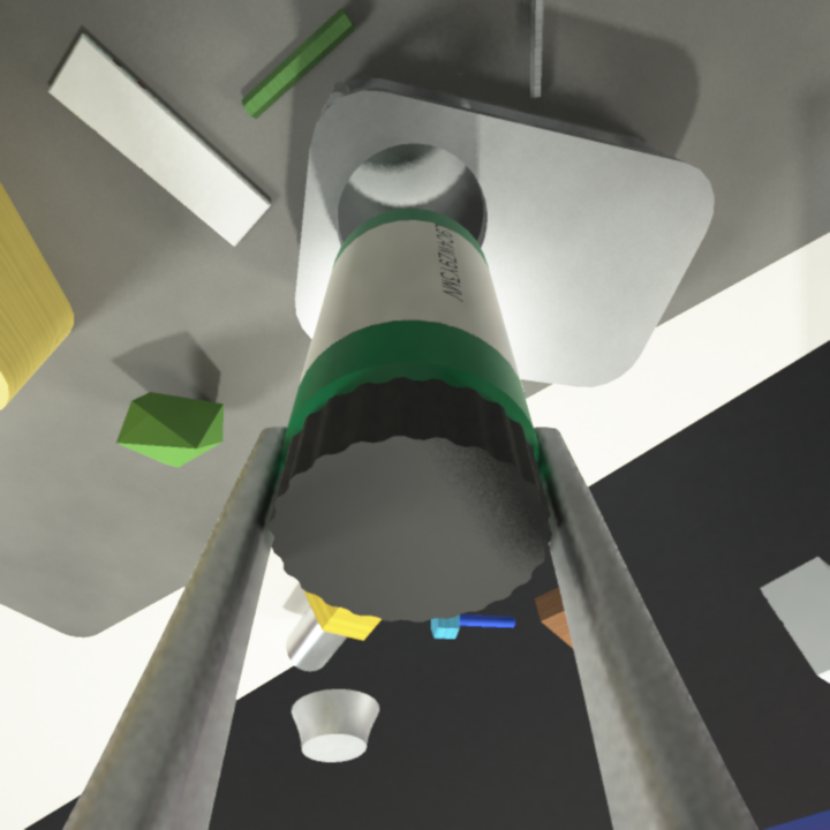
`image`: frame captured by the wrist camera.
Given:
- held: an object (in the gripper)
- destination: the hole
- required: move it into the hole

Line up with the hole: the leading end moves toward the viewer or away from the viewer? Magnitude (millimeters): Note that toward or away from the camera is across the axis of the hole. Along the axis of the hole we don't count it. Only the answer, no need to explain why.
7 mm toward
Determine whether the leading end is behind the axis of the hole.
yes
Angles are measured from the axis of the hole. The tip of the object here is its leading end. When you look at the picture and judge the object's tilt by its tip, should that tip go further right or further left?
The tip should go further left.
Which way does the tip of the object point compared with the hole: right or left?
Right
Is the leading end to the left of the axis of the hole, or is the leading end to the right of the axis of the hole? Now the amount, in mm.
3 mm left
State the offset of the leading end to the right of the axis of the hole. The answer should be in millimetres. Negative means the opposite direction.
-3
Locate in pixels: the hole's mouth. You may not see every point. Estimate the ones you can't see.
[412, 225]
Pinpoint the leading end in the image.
[410, 285]
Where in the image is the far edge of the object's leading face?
[422, 345]
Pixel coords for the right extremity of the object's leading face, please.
[480, 274]
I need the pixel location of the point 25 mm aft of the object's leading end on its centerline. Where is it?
[410, 335]
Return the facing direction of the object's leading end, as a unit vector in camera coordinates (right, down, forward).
[0.00, -0.61, 0.79]
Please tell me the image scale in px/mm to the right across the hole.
3.6
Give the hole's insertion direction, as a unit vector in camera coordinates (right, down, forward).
[-0.07, -0.60, 0.80]
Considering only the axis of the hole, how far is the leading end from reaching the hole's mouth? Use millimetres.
22 mm
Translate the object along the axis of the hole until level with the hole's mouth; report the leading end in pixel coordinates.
[405, 253]
